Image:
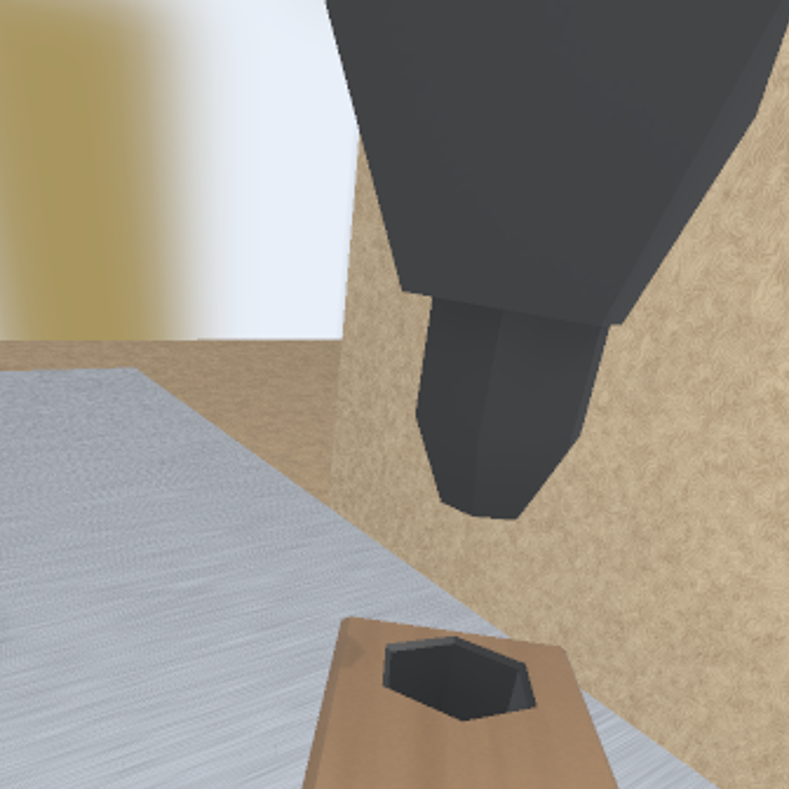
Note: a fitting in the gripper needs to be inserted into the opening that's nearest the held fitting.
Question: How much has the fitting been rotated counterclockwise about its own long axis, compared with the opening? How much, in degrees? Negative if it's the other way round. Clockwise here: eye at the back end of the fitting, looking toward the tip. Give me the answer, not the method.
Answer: -19

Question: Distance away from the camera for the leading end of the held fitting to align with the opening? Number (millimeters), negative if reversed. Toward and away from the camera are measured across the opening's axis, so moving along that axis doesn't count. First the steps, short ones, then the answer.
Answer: Tip at (483, 506), opening at (458, 674)
Gap along the axis ≈ 27.8 mm
Pushed straight in, it lands at (445, 687)
Its miss has a component of 15.6 px towards the camera
Scale that way ≈ 3.14 px/mm
Offset = 15.6 / 3.14 = 5.0 mm
So: 5.0

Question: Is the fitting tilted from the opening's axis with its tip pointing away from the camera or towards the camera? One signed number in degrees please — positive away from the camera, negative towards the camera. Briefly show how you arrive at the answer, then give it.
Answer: If it were straight, the fitting would be seen about 75° from end-on
It's seen about 75° from end-on
Its back end leans 75 - 75 = 0°
So: 0
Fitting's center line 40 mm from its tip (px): (566, 106)
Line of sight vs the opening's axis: 61°
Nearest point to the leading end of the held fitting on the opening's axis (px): (496, 498)
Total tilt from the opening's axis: 0°
